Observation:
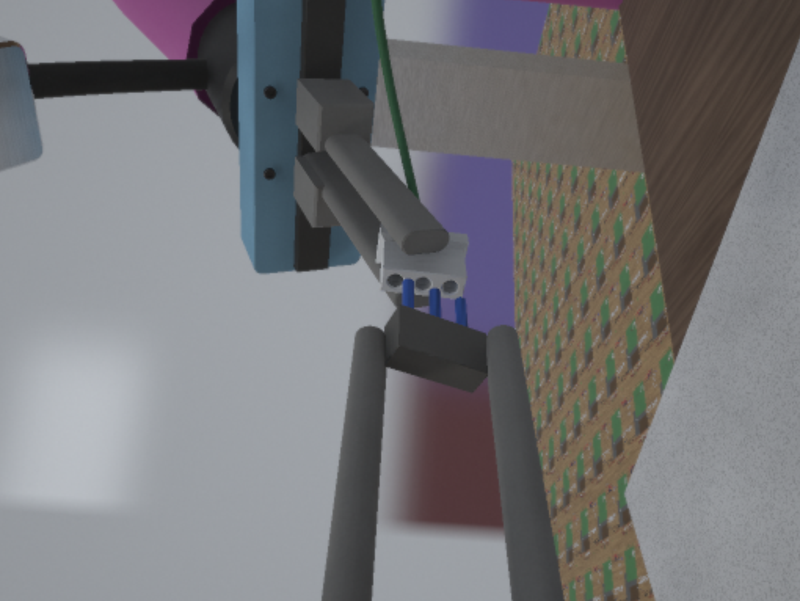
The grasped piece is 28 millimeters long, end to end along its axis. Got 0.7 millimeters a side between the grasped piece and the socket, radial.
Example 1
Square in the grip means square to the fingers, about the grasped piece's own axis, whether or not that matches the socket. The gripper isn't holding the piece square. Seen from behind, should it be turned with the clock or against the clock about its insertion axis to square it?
It should be turned against the clock.
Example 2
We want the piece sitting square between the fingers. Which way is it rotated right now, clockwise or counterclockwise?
Right now it's rotated clockwise, by 27°.
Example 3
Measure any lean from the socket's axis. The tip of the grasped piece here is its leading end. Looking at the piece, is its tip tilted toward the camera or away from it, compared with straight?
toward
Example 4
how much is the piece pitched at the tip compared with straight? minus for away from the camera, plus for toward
+8°
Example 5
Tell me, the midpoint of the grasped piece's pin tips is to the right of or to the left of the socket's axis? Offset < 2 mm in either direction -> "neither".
Right
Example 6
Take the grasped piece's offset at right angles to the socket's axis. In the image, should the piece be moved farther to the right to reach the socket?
No
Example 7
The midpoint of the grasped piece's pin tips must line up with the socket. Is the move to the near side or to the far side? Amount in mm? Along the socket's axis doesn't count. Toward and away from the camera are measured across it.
Far side, 3.5 mm
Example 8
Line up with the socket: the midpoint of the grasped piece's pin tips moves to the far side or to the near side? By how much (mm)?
Far side, 3.5 mm
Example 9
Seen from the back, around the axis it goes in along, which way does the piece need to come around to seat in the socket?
Counterclockwise
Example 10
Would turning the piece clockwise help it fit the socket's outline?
No.
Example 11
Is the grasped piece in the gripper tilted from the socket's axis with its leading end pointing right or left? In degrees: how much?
Right, 1°
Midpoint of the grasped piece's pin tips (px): (434, 291)
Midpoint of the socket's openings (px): (423, 284)
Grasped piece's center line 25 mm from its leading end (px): (436, 362)
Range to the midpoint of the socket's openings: 19.1 cm
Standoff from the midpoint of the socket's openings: 8.7 mm
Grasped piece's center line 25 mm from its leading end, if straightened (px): (438, 352)
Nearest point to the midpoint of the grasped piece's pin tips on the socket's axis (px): (423, 302)
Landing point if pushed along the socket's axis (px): (433, 274)
